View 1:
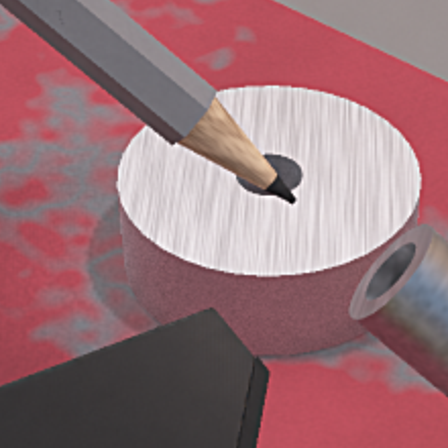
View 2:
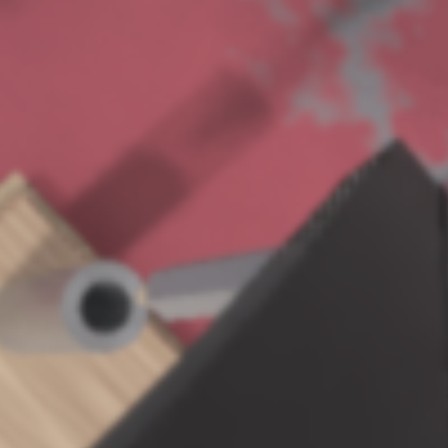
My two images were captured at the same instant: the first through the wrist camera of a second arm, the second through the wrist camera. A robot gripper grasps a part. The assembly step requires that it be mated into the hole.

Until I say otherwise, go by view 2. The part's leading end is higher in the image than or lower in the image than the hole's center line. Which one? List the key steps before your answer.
Leading end at (134, 296), hole at (105, 307)
Gap along the axis ≈ 13.0 mm
Pushed straight in, it lands at (106, 300)
Its miss has a component of 6.8 px toward the top of the picture
Scale that way ≈ 7.07 px/mm
Offset = 6.8 / 7.07 = 1.0 mm
=> Higher
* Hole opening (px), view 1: (390, 271)
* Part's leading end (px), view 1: (294, 201)
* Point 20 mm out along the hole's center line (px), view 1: (249, 151)
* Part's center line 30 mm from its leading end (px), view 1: (65, 10)
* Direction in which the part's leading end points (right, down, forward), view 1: [0.75, 0.59, 0.31]
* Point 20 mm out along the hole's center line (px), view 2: (151, 302)
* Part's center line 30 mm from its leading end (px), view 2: (219, 284)
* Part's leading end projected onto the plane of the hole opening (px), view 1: (384, 278)
